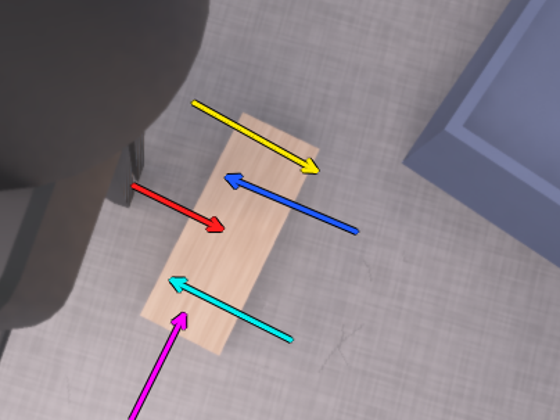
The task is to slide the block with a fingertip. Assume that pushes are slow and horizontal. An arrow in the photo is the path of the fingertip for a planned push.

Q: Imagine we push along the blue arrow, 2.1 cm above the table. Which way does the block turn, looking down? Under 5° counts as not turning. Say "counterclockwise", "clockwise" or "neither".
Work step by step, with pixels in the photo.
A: The push goes from (356, 231) to (227, 177).
In the photo, it goes mostly left.
The center of mass is at (230, 235).
The push's line passes above the center of mass.
Pushing left, above the center of mass, turns it counterclockwise.
Answer: counterclockwise
